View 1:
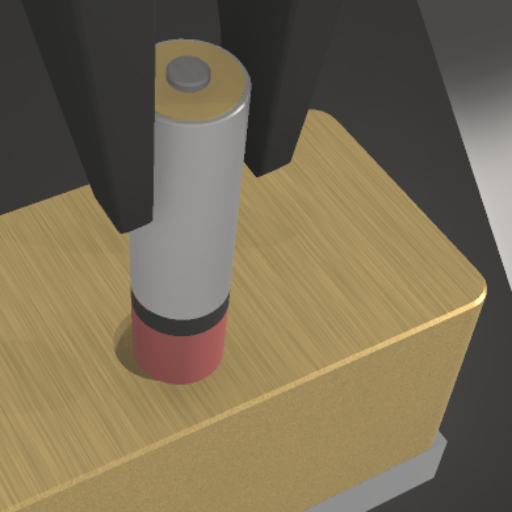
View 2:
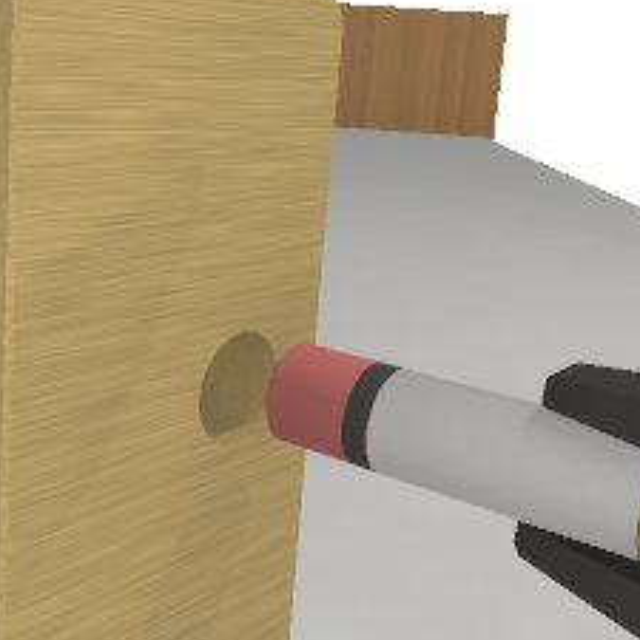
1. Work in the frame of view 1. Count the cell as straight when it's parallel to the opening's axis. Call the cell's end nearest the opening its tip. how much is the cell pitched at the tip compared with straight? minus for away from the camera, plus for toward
-4°

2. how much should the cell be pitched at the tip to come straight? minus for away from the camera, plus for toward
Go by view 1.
+4°

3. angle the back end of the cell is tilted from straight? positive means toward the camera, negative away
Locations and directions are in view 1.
+4°

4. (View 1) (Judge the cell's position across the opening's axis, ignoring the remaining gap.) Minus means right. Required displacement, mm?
2.3 mm

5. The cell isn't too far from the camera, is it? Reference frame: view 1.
No, it isn't.

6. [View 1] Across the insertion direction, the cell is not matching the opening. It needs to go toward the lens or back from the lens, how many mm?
Back from the lens, 5.6 mm.

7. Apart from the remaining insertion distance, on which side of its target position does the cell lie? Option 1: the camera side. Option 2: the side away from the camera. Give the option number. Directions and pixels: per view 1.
1

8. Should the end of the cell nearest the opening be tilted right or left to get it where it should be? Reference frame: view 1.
right

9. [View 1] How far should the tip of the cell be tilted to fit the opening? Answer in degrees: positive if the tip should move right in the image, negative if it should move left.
+2°
